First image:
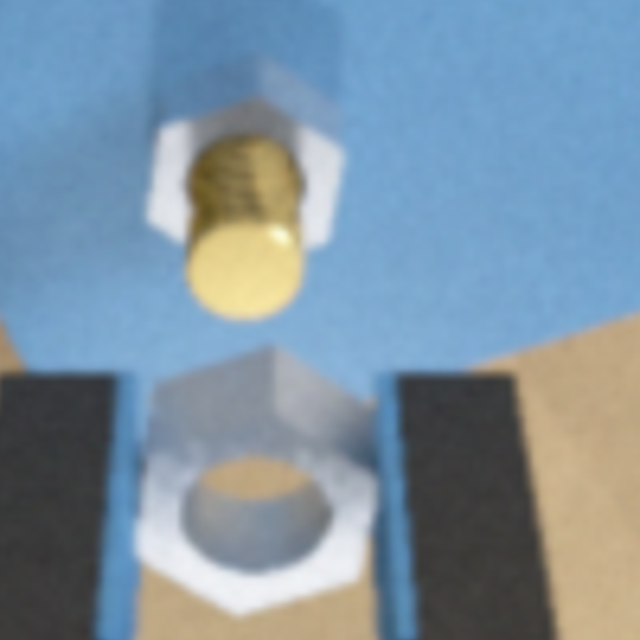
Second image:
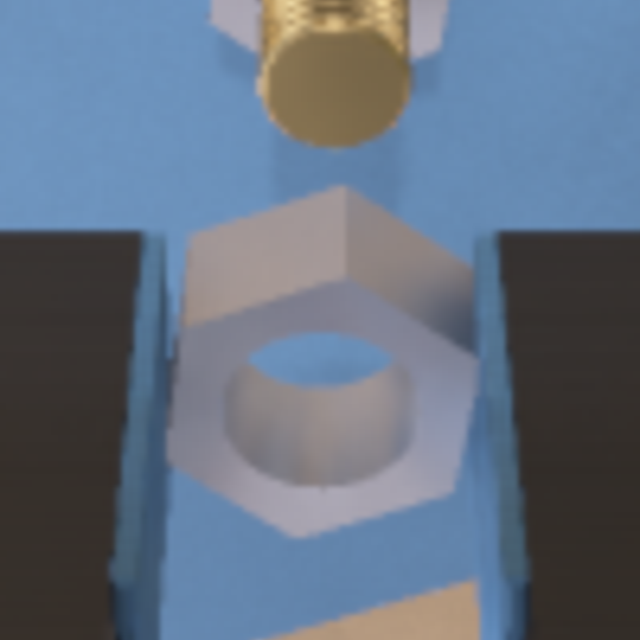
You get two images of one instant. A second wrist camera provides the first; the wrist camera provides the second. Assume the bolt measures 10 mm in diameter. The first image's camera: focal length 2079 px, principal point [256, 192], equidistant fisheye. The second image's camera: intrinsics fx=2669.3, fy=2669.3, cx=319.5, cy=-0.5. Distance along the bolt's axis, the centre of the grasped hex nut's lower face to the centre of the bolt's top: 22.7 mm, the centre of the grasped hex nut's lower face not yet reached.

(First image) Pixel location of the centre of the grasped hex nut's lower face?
[255, 442]
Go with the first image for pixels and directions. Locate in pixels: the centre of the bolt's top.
[244, 272]
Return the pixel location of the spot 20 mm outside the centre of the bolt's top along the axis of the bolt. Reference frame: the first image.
[242, 422]
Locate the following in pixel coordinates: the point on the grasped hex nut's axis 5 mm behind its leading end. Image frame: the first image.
[255, 486]
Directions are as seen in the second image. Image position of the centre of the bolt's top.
[335, 89]
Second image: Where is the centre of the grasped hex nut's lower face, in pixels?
[320, 313]
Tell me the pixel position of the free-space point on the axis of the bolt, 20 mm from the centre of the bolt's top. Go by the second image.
[336, 281]
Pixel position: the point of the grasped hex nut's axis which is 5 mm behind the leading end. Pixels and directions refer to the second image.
[320, 370]
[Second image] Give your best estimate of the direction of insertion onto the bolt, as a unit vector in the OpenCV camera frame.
[0.00, -0.52, 0.85]
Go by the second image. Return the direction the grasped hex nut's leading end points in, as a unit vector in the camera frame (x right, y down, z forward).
[0.00, -0.52, 0.85]
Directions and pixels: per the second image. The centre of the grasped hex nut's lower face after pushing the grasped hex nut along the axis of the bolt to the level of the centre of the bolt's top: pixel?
[320, 91]
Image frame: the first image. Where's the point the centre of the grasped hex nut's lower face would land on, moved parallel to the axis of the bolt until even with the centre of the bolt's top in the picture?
[255, 270]
